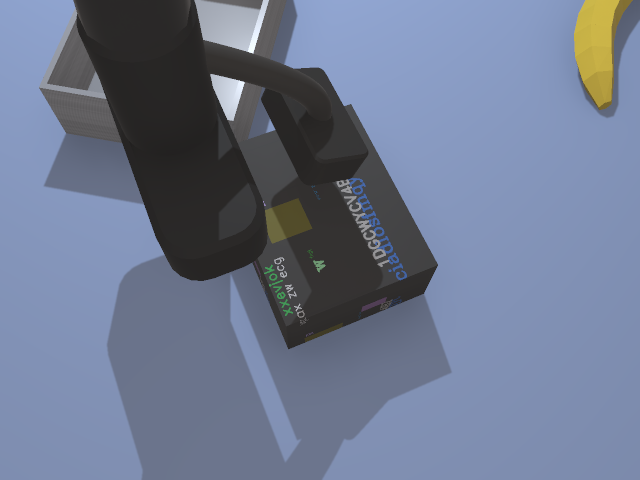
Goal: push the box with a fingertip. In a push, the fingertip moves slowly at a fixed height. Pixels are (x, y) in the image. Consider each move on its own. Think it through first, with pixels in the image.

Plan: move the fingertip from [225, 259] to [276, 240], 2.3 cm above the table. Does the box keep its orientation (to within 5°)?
Center of mass: [320, 223]
Looking along the push, its line passes 0.1 cm left of the center of mass.
That leaves almost no lever to turn it.
Answer: Yes

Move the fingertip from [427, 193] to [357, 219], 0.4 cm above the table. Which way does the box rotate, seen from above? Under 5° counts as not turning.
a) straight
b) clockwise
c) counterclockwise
Center of mass: [320, 223]
Looking along the push, its line passes 0.2 cm right of the center of mass.
That leaves almost no lever to turn it.
Answer: a

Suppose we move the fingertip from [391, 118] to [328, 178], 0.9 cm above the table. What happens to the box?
Center of mass: [320, 223]
Looking along the push, its line passes 2.5 cm right of the center of mass.
Pushing on the right turns it counterclockwise.
Answer: It slides, and turns counterclockwise by about 15° (seen from above).
